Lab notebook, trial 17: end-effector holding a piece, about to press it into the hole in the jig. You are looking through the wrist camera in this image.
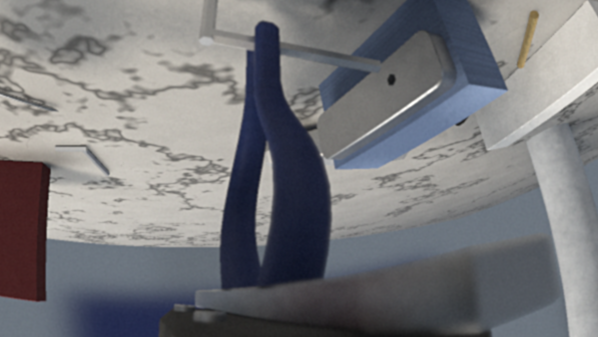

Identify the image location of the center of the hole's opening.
x=391, y=79
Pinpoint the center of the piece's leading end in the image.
x=378, y=67
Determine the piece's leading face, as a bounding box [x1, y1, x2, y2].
[375, 61, 381, 73]
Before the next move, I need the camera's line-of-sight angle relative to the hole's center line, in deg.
47 degrees
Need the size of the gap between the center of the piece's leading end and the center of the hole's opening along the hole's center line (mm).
10.3 mm
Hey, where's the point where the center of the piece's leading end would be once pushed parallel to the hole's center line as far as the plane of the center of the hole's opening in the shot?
x=402, y=71
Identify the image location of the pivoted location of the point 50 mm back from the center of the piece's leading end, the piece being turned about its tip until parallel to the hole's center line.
x=217, y=41
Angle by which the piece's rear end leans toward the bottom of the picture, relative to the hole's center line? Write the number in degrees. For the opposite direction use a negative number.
-1
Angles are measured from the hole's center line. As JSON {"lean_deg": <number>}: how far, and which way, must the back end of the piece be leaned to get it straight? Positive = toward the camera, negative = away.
{"lean_deg": 10}
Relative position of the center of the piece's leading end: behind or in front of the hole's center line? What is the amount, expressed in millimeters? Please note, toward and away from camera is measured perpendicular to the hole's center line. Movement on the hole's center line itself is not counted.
in front, 4.6 mm
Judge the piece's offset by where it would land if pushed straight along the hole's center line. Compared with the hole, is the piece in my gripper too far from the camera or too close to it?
It's too close to the camera.
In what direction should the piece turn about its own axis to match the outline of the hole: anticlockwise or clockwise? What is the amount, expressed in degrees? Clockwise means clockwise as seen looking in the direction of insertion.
Unclear from this view: probably between 8 degrees clockwise and 21 degrees anticlockwise. I'd look again from closer, or from another side.
